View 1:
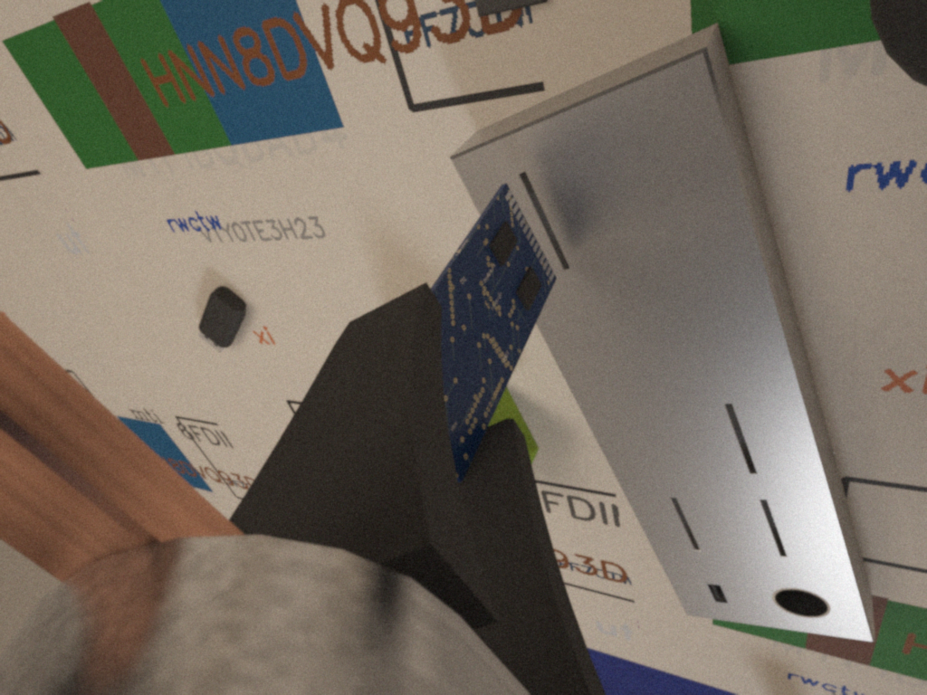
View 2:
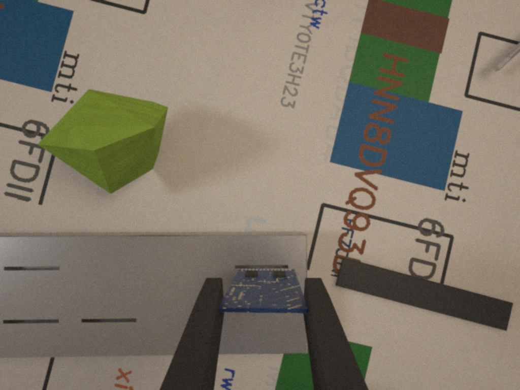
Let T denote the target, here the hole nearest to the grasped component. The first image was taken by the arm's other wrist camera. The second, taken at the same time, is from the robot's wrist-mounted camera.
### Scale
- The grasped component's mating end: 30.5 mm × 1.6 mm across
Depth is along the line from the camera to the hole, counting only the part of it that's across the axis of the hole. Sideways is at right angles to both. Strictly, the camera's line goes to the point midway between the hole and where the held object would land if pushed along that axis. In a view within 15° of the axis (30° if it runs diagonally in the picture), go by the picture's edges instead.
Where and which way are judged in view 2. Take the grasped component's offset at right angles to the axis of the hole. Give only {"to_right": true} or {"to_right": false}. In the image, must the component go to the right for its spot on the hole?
{"to_right": false}
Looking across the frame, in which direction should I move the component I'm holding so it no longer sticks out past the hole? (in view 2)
To the left.
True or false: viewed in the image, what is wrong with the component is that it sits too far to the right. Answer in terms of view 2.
True
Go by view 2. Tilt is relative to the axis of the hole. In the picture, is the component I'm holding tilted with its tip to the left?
No
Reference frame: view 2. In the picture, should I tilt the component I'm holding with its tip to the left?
Yes
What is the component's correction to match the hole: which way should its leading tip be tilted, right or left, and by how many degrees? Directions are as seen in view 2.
Left, 4 degrees
